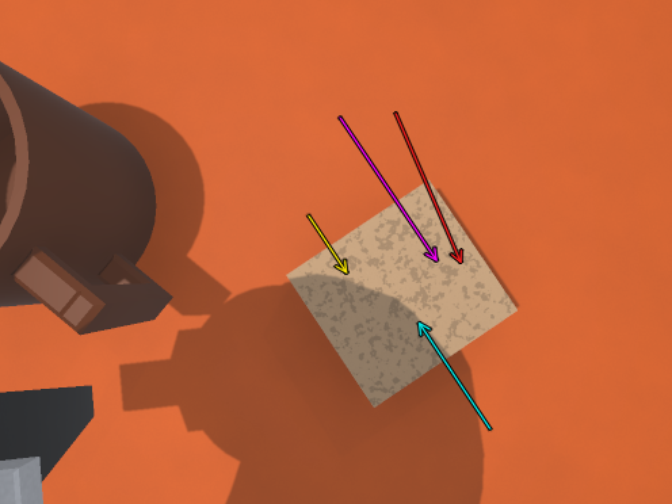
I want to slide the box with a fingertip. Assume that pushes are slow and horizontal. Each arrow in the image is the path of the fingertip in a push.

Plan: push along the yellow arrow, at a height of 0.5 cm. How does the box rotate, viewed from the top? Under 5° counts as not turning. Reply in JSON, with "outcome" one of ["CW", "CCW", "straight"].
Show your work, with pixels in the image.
The push goes from (308, 215) to (346, 272).
In the image, it goes mostly down.
The center of mass is at (399, 291).
The push's line passes left of the center of mass.
Pushing down, left of the center of mass, turns it counterclockwise.
Answer: {"outcome": "CCW"}
